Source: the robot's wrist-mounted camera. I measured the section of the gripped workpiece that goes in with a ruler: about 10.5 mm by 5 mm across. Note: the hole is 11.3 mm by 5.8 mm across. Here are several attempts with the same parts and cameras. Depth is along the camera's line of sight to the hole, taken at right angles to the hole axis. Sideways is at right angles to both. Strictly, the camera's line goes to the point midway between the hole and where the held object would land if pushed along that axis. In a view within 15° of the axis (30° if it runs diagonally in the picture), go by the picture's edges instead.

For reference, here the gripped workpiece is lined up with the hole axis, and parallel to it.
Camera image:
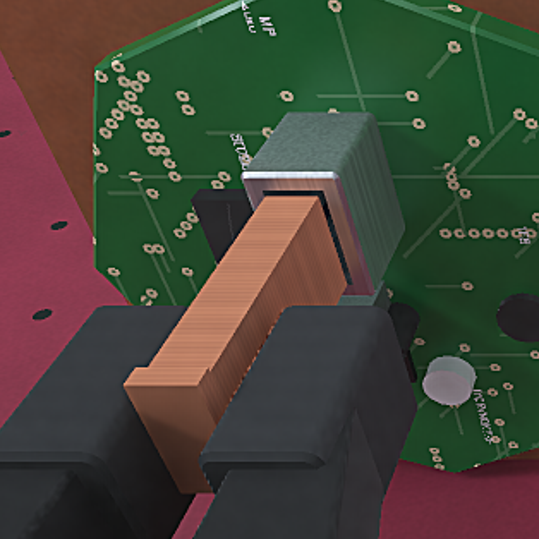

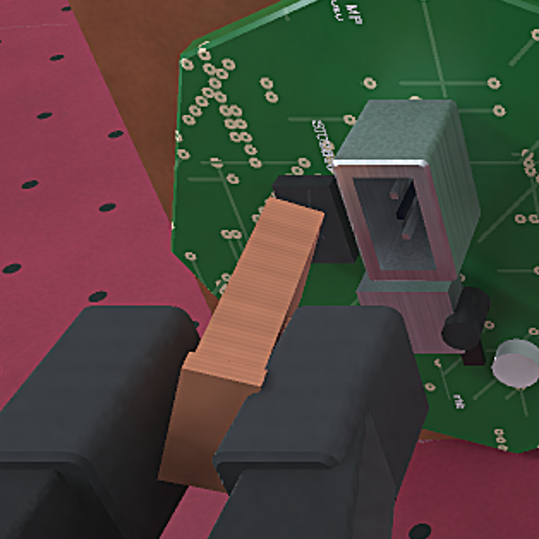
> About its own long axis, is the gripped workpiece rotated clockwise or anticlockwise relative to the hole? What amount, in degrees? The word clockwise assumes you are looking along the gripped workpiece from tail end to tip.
Clockwise, 26°
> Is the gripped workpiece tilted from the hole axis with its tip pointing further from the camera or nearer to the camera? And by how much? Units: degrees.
Further, 8°
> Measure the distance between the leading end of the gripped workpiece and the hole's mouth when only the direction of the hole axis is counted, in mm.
2 mm

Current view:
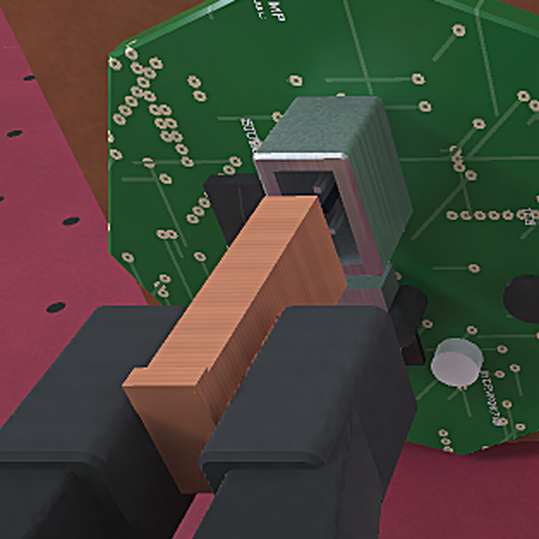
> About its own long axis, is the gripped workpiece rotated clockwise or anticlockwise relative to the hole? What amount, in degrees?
0°
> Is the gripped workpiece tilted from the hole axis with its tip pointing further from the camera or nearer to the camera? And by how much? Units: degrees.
0°
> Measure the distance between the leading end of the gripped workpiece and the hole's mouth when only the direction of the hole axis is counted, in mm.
3 mm

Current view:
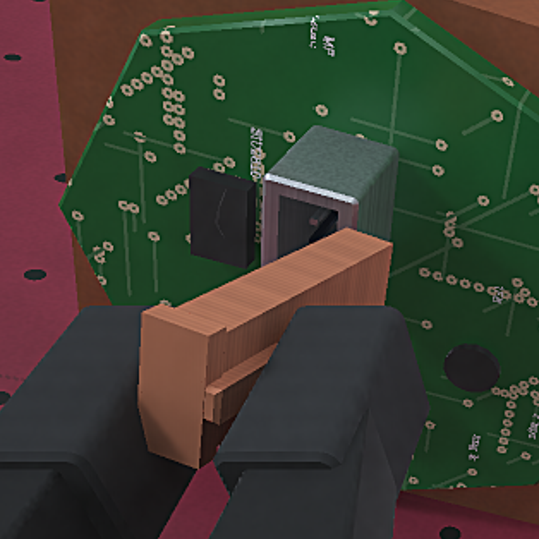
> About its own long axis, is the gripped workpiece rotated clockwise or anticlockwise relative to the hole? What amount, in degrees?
Anticlockwise, 3°
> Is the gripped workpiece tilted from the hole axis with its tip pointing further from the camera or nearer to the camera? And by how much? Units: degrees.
Further, 5°
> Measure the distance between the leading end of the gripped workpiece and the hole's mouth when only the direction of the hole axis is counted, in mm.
2 mm

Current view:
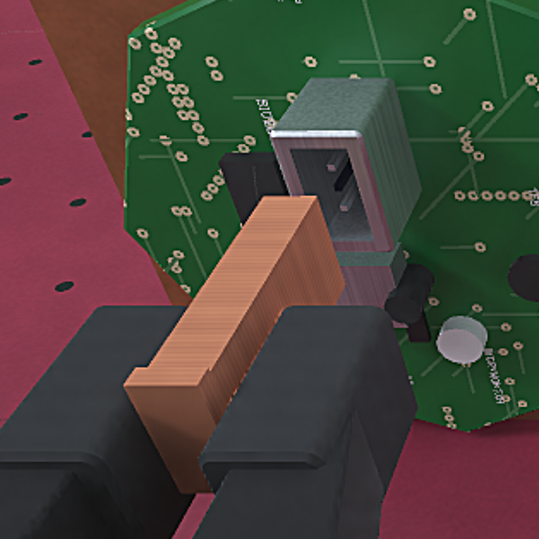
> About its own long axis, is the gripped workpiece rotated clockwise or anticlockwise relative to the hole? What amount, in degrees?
0°
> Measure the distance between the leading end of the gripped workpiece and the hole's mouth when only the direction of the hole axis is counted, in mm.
8 mm

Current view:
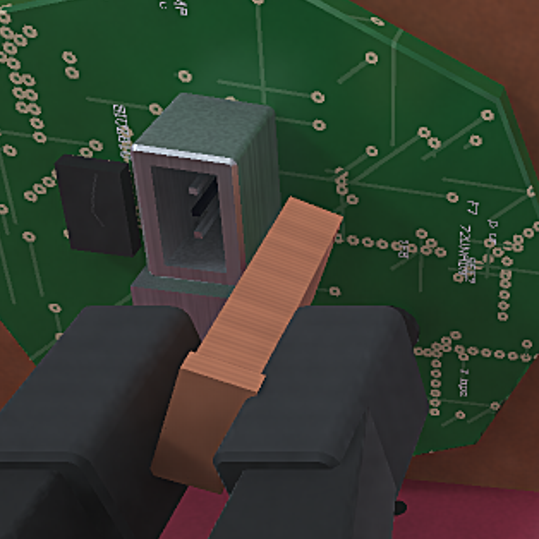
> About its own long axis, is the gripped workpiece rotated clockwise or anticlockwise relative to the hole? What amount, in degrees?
Clockwise, 17°
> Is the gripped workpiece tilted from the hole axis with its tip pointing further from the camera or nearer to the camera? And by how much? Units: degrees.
0°
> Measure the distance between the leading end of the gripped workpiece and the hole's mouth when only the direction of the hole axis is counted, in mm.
1 mm

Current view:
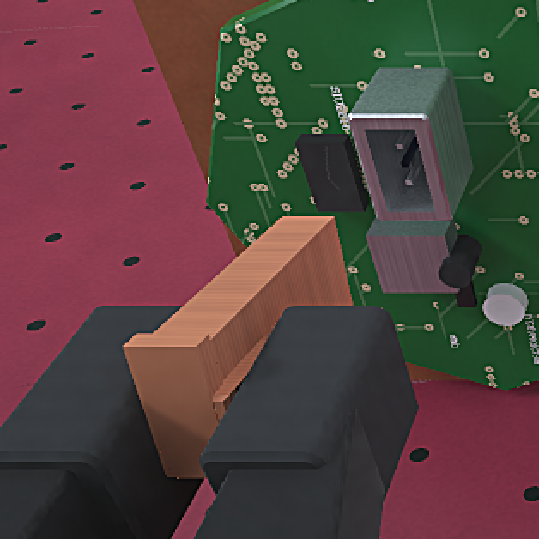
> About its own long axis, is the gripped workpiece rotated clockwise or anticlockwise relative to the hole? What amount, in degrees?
0°
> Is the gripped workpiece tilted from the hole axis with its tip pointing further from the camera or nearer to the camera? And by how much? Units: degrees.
Further, 9°
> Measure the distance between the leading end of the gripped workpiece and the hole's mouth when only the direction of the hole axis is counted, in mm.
23 mm

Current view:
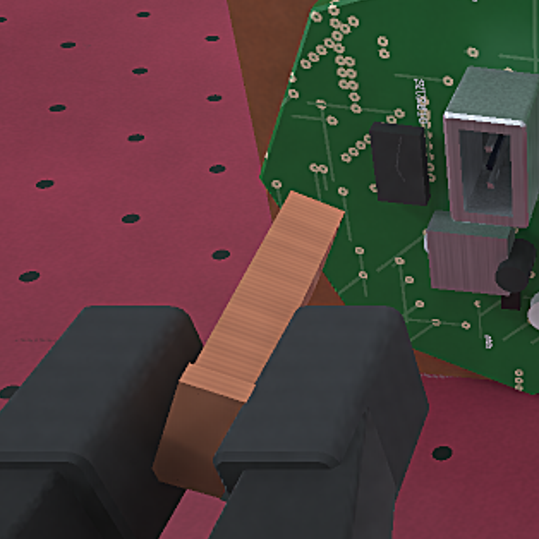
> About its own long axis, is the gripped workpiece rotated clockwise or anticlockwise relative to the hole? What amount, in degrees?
Clockwise, 23°
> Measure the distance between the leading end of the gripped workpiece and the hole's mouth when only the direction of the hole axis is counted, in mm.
21 mm
